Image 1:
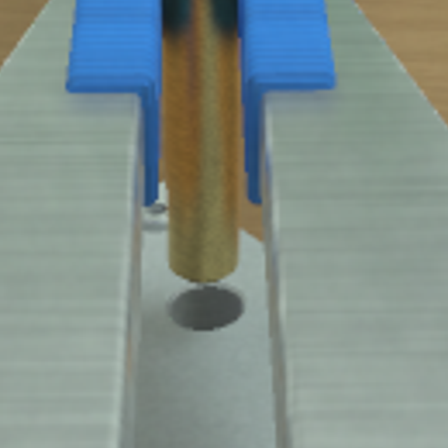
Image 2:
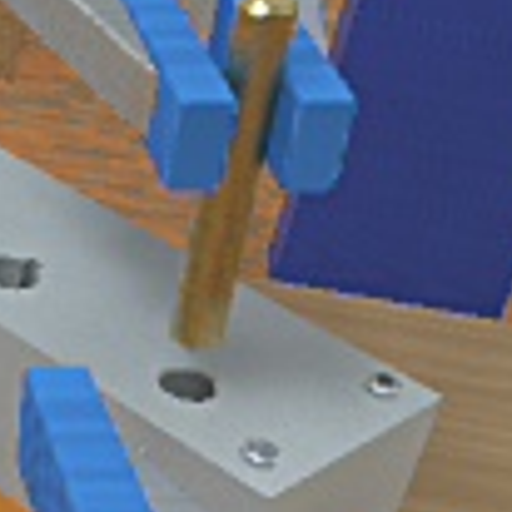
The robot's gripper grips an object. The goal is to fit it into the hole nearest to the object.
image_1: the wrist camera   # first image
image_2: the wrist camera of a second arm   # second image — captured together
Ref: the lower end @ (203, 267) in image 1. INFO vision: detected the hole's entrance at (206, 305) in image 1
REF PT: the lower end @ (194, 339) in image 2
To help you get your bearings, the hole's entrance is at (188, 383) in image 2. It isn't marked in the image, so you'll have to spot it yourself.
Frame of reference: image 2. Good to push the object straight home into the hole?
No. Tilt the object's rear end 3° right, pivoting on its lower end. Move the object 0.7 mm right and 1.4 mm towards the camera. Then guide it straight in.
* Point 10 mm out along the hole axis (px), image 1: (199, 220)
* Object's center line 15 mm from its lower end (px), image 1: (201, 132)
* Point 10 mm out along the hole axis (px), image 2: (207, 316)
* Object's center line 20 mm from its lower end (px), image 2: (225, 198)
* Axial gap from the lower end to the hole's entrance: 5.6 mm
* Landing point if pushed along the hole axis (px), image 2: (184, 376)
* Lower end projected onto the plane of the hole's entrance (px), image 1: (207, 315)
